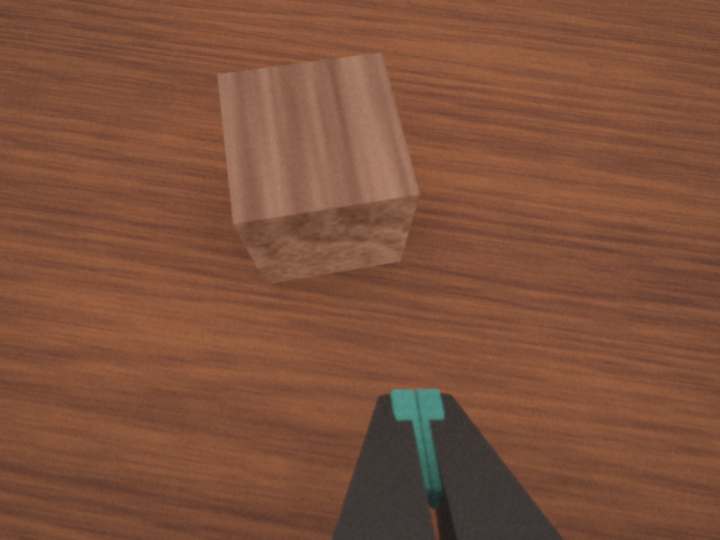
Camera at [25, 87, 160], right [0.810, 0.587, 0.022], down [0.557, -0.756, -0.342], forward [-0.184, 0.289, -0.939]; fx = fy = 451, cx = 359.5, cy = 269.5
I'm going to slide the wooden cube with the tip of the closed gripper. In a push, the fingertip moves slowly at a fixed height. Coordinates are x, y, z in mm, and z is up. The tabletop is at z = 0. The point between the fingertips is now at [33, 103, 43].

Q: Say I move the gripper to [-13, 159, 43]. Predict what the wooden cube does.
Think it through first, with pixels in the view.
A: The push goes from [413, 398] to [388, 152].
In the view, it goes mostly up.
The center of mass is at [319, 178]. Projected to the push's height, it's at [315, 148].
The push's line passes right of the center of mass.
Pushing up, right of the center of mass, turns it counterclockwise.
Answer: It slides, and turns counterclockwise by about 25° (seen from above).
